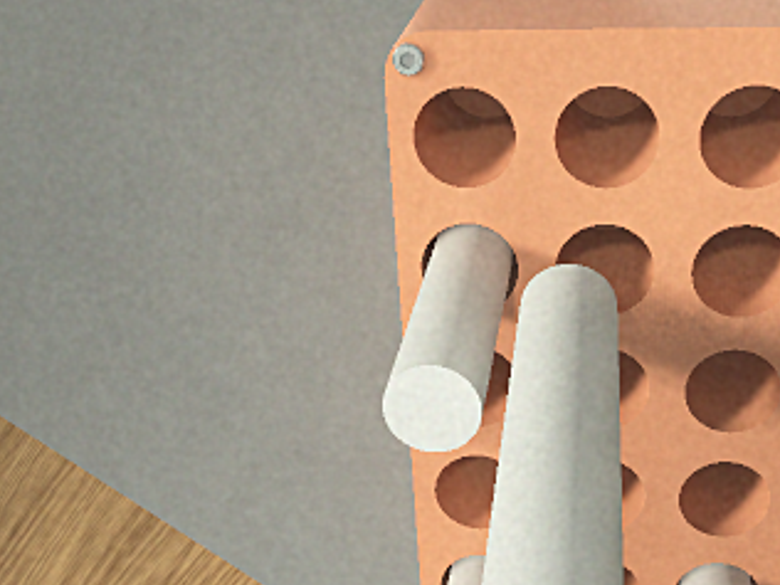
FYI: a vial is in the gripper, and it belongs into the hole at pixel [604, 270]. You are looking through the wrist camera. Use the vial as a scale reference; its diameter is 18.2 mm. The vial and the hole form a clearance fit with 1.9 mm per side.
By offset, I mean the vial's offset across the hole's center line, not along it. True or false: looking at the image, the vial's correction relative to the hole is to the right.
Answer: True

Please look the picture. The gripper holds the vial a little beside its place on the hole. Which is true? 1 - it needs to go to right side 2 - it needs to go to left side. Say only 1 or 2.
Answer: 1

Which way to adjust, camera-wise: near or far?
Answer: Far.

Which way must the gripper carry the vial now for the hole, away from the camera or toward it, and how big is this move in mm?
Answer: Away from the camera, 11 mm.
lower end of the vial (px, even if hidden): (568, 306)
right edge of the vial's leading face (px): (612, 308)
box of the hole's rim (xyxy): [555, 224, 654, 315]
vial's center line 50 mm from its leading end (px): (560, 445)
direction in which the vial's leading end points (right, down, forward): [0.09, -0.50, 0.86]
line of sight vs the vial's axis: 25 degrees
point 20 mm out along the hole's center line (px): (603, 309)
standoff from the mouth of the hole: 44 mm
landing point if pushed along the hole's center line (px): (576, 220)
